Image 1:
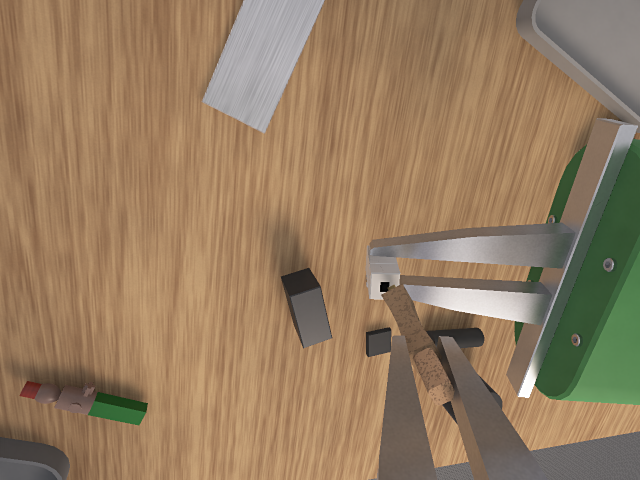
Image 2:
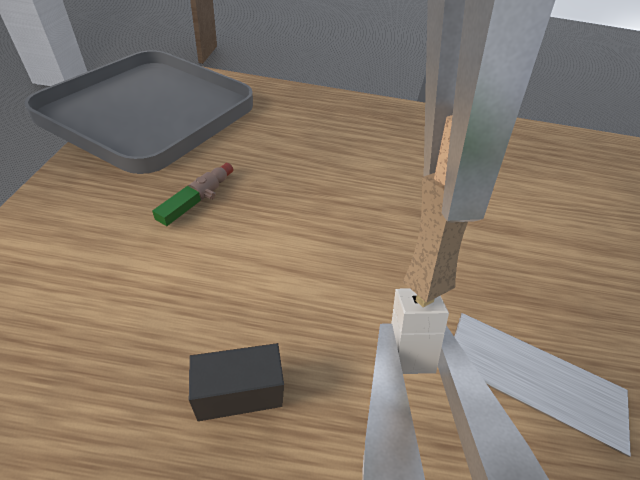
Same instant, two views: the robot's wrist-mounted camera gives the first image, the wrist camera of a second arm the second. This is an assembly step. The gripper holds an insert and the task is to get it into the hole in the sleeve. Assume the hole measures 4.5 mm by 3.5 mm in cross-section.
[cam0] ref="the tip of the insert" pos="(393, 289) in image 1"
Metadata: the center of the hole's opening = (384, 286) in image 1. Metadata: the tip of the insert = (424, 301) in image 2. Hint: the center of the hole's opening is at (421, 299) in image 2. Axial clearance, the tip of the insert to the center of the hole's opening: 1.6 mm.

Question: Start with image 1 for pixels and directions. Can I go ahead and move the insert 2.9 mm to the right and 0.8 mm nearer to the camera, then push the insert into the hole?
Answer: Not yet. That move goes the wrong way. Tilt the insert's back end 7.4 deg to the left, pivoting on its tip. Twist it 29.9 deg clockwise, as seen from its back end. Move the insert 2.9 mm to the left and 0.8 mm nearer to the camera. Then guide it straight in.
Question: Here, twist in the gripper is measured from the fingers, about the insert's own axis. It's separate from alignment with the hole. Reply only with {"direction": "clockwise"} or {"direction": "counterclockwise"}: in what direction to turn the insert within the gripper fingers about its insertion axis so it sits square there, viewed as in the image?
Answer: {"direction": "clockwise"}
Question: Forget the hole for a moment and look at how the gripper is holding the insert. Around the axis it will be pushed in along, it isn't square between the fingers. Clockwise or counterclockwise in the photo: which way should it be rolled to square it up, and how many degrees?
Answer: clockwise, 29.9 degrees
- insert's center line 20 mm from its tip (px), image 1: (408, 322)
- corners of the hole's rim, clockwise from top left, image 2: (411, 295), (427, 295), (431, 303), (414, 303)
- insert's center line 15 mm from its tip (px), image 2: (434, 259)
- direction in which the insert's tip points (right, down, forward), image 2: [-0.01, 0.80, 0.60]
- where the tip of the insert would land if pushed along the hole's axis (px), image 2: (423, 306)
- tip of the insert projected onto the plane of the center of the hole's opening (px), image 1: (392, 287)
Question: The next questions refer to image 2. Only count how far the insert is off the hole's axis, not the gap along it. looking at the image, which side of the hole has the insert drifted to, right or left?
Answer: right
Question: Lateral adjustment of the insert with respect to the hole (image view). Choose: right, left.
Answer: Left
